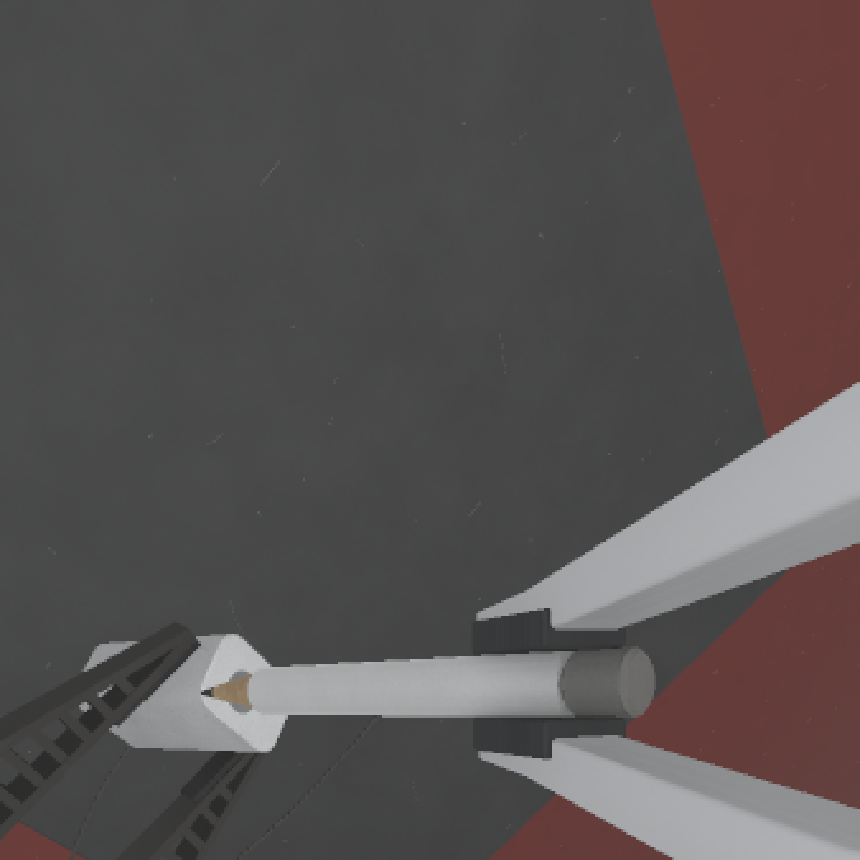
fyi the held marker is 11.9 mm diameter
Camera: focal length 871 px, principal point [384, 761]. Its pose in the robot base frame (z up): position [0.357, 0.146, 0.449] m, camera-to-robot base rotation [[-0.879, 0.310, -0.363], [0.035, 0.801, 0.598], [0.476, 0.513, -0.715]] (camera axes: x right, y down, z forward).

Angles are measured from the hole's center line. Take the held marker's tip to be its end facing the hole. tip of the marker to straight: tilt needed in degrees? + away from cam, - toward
-7.8°
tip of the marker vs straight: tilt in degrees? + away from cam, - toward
+7.8°
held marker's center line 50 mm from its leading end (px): [327, 689]
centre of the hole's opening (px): [242, 692]
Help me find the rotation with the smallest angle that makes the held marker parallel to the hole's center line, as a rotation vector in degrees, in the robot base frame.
[-2, -7, -4]
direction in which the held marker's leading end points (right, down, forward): [-0.73, -0.04, 0.69]
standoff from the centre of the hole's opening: 6.1 mm
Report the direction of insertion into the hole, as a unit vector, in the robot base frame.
[0.49, 0.29, -0.82]
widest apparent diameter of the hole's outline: 43 px
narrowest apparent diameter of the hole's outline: 31 px
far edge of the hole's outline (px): [257, 691]
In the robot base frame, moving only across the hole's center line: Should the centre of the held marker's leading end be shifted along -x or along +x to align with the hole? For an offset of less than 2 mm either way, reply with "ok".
-x
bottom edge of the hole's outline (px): [243, 713]
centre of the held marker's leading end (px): [202, 692]
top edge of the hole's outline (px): [241, 670]
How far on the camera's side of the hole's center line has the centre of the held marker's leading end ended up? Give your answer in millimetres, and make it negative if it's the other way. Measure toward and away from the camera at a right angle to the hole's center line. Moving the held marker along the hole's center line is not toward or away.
+21.4
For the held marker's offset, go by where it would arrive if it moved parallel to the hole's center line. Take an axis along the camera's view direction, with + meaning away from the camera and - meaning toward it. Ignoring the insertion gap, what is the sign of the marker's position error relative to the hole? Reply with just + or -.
-
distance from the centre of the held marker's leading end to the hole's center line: 21.4 mm
